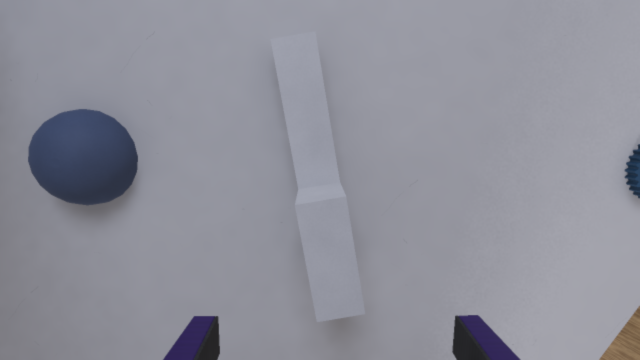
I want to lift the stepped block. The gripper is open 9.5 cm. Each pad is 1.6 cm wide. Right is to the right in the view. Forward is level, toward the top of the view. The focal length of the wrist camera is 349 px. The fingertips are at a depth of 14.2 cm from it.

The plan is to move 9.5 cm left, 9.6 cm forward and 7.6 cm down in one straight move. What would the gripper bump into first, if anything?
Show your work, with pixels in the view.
Path of the gripper's tip: [337, 334] to [163, 102]
Height above the table: 9.2 cm to 1.6 cm
After 7.1 cm, a finger hits the stepped block at [341, 197].
Answer: The stepped block

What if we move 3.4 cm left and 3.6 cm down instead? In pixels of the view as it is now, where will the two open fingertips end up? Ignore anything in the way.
[171, 292] and [359, 291]

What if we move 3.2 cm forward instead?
[215, 259] and [458, 260]

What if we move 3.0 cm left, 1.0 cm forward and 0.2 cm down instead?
[145, 308] and [379, 308]

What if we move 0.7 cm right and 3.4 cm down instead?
[251, 293] and [440, 293]

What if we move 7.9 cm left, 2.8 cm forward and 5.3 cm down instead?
[95, 229] and [273, 230]

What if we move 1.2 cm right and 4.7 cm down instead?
[264, 281] and [440, 281]
